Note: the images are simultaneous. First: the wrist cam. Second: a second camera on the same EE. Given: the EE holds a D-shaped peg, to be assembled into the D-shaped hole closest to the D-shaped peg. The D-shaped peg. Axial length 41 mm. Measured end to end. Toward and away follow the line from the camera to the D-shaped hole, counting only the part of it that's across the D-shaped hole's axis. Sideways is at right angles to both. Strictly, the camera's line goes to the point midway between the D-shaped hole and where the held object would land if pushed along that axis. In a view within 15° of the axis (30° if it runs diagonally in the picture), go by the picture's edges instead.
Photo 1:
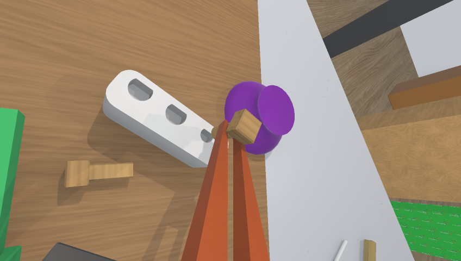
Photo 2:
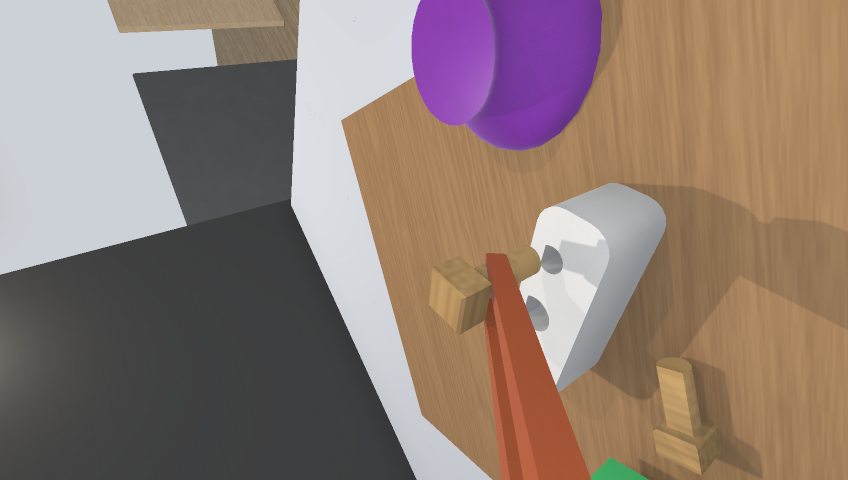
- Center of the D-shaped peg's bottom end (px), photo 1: (217, 133)
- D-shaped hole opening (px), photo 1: (207, 135)
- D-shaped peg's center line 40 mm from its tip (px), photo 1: (249, 126)
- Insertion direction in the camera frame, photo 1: [-0.56, 0.17, 0.81]
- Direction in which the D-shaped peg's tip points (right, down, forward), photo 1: [-0.57, 0.13, 0.81]
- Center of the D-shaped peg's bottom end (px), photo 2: (528, 259)
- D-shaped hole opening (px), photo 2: (549, 259)
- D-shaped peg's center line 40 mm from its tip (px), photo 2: (447, 300)
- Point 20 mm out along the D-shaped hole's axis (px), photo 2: (513, 277)
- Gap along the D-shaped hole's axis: 11.0 mm
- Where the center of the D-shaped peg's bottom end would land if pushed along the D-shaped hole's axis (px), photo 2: (547, 250)
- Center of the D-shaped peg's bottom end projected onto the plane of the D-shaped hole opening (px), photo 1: (211, 135)
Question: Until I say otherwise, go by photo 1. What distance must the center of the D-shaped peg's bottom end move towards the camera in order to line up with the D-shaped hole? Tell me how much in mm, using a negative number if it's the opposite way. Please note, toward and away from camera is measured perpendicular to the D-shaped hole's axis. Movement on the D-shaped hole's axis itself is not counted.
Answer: 3.8
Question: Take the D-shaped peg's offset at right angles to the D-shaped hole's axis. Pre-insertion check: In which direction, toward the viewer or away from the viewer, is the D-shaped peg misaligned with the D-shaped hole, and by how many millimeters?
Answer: Away from the viewer, 3.8 mm
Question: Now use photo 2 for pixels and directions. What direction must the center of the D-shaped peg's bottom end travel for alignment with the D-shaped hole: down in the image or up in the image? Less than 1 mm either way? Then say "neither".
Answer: Down
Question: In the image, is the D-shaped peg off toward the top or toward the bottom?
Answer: Top
